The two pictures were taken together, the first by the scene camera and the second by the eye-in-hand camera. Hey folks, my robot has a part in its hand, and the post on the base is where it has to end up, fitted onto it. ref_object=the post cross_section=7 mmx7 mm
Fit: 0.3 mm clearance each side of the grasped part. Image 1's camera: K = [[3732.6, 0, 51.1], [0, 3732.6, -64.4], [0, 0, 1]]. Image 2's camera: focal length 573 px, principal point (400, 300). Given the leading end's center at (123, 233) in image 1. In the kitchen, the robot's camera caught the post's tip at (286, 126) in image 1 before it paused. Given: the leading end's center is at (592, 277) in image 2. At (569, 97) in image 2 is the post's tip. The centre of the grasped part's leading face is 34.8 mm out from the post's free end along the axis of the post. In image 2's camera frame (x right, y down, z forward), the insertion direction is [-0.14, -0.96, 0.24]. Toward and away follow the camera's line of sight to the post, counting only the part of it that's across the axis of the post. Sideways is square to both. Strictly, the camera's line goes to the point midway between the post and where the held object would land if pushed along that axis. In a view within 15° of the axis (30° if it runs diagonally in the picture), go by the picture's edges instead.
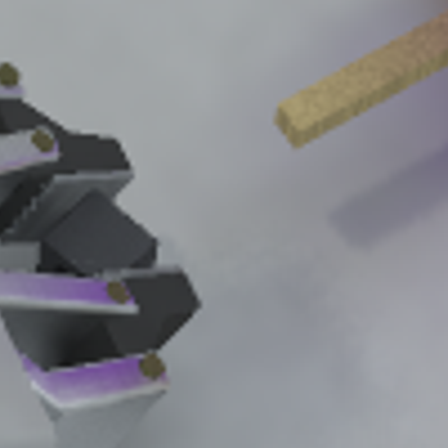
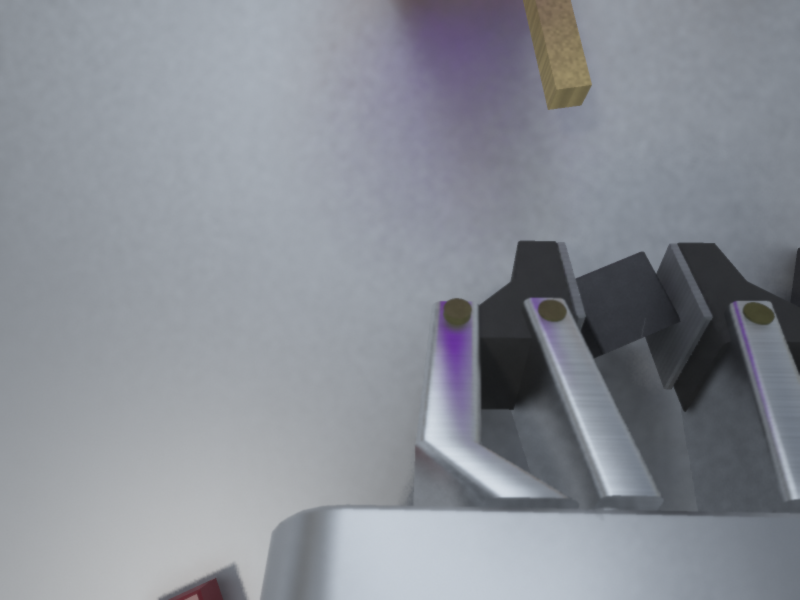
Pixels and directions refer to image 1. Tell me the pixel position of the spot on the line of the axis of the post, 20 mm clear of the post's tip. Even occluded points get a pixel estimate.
(196, 176)
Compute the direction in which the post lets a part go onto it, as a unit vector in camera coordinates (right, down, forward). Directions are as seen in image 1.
[0.84, -0.43, 0.33]
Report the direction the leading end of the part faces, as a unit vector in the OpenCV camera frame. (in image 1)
[0.68, -0.60, 0.42]
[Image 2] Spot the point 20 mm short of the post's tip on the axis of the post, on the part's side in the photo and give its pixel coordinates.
(591, 190)
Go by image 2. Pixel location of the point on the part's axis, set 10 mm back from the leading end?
(616, 323)
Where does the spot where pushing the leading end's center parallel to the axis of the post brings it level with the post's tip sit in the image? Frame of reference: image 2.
(556, 121)
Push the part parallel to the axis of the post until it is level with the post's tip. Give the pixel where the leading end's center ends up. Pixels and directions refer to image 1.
(280, 147)
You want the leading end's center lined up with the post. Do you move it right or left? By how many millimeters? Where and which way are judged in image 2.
right, 3.4 mm
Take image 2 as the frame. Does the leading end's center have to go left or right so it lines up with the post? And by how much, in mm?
right, 3.4 mm
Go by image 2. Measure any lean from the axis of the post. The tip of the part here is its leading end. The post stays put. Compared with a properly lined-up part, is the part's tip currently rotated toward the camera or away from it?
The tip is rotated 6° toward the camera.
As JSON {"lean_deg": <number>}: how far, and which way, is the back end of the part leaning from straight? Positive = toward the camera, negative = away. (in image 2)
{"lean_deg": -6}
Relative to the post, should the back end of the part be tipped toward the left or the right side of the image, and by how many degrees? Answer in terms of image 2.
Toward the left side, 13 degrees
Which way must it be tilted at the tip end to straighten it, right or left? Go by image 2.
right
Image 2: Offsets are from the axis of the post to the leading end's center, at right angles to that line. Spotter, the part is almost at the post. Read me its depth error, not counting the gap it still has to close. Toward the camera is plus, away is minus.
-7.7 mm
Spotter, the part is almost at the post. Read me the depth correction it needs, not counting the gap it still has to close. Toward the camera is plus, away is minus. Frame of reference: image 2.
+7.7 mm
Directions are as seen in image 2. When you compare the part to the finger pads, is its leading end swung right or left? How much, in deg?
left, 23 degrees
